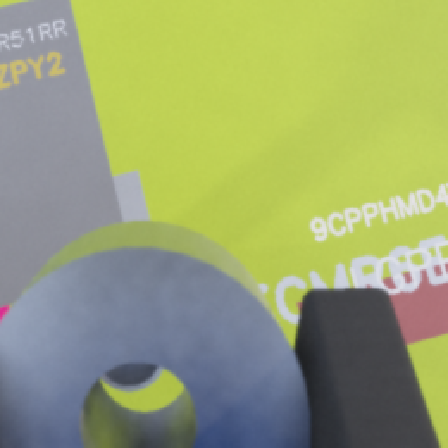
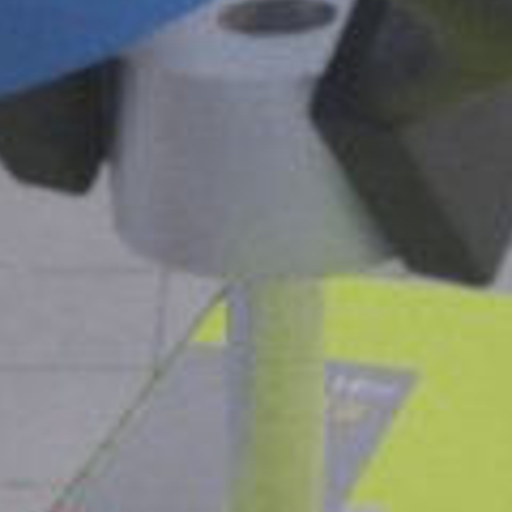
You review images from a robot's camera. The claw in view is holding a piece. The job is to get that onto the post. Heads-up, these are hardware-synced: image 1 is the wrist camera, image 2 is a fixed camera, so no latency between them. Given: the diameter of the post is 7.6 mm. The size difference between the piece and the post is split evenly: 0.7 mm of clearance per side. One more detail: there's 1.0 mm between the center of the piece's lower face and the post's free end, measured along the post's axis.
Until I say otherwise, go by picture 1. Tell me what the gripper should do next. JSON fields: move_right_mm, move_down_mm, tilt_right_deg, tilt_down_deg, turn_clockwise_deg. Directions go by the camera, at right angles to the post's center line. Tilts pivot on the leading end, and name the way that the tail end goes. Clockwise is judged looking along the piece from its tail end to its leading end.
{"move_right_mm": -1.4, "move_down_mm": -0.6, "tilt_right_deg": 3, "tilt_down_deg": -2, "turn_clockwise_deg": 0}
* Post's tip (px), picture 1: (129, 352)
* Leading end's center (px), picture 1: (143, 361)
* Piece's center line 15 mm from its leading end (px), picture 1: (138, 421)
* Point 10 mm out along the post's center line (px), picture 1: (130, 382)
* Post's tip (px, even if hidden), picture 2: (277, 217)
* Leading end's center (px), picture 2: (288, 211)
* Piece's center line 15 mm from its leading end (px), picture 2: (277, 22)
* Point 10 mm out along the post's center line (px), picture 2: (278, 92)
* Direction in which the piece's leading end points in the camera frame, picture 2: [0.06, 0.95, 0.32]
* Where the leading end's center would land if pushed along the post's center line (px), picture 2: (288, 224)
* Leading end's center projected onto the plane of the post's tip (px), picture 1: (143, 358)
